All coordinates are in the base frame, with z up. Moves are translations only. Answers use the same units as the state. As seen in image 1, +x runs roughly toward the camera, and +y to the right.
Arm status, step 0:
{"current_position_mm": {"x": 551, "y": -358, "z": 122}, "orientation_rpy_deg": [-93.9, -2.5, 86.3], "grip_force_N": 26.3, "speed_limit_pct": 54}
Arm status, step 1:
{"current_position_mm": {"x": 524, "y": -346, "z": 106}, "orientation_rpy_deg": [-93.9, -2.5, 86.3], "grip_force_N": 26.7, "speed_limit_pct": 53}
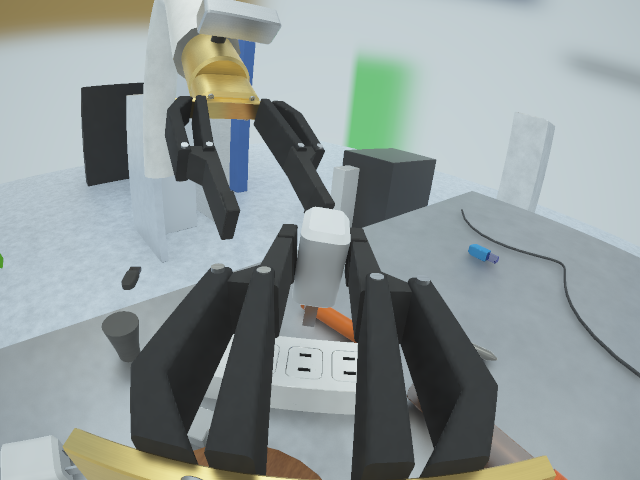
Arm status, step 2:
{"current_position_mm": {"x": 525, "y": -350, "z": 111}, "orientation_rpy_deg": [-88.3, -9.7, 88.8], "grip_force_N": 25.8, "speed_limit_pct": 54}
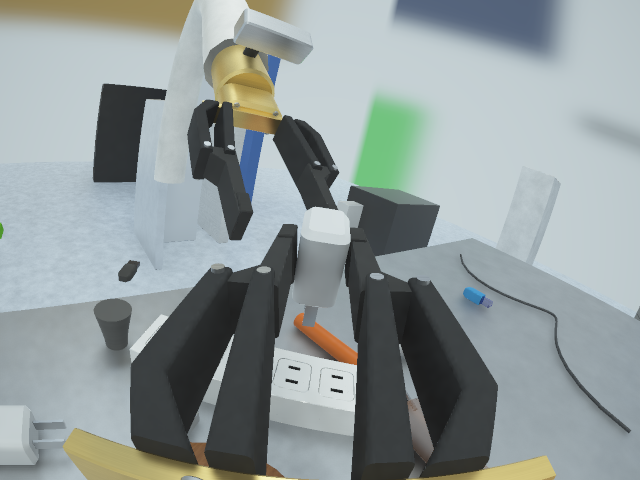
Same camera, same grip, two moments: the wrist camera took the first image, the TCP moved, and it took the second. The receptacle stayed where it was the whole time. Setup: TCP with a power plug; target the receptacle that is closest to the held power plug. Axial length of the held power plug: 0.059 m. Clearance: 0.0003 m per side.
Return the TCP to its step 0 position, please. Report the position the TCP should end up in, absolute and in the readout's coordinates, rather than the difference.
{"x": 551, "y": -358, "z": 122}
